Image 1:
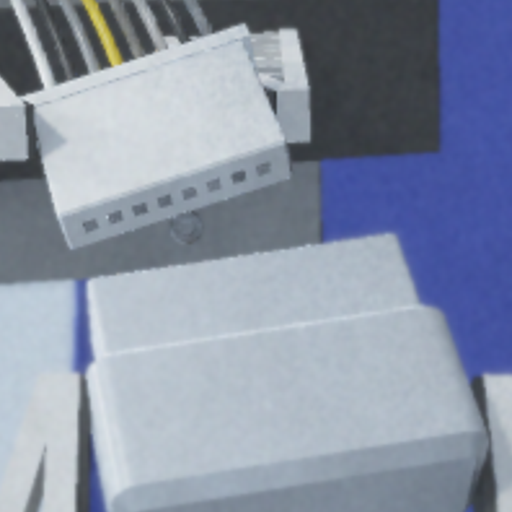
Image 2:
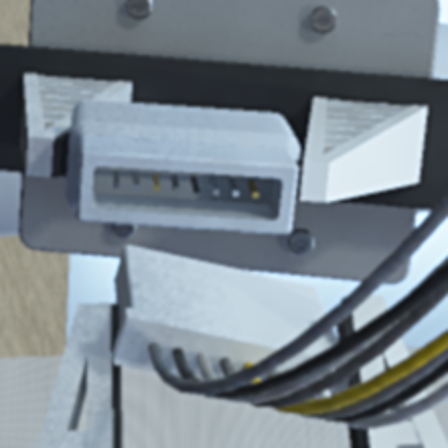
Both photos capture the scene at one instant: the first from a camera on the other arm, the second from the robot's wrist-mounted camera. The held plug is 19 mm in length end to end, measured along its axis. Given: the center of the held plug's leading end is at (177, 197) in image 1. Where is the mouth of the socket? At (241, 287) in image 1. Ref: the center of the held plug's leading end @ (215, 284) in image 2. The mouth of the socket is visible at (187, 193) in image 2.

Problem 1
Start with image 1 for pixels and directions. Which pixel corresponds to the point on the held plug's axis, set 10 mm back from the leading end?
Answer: (155, 133)

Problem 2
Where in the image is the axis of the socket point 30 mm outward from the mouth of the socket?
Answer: (179, 56)

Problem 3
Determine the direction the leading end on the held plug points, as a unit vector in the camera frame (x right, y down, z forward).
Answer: [0.22, 0.72, -0.66]

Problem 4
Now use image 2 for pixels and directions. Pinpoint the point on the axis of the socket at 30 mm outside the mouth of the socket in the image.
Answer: (205, 274)

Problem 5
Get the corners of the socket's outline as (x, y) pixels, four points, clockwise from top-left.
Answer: (94, 165), (283, 178), (278, 221), (91, 209)

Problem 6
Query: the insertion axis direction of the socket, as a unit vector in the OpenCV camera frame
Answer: [-0.04, -0.36, 0.93]

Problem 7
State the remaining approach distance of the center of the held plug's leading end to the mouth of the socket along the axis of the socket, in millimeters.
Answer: 16.8 mm

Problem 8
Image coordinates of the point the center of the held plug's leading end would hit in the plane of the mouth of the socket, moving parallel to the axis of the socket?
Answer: (204, 238)

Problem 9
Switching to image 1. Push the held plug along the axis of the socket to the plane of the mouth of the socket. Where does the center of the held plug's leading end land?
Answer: (211, 332)

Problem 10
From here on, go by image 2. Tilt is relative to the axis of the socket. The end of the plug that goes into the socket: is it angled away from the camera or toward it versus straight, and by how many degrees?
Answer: Toward the camera, 6°

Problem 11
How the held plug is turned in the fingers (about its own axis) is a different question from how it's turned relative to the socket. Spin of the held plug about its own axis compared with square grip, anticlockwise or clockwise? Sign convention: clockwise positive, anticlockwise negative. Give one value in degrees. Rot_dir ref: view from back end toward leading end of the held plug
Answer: 16

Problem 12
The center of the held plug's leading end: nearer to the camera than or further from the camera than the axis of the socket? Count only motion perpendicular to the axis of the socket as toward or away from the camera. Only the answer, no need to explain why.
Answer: further

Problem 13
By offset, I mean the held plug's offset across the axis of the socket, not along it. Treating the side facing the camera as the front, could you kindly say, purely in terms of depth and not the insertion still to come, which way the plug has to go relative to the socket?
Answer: Toward the front

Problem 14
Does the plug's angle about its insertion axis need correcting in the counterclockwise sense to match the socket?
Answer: Yes.

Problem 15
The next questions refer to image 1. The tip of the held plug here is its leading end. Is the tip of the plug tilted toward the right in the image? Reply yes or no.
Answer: yes

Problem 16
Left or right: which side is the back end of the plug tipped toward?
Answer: Left

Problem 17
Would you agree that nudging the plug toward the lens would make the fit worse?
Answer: No
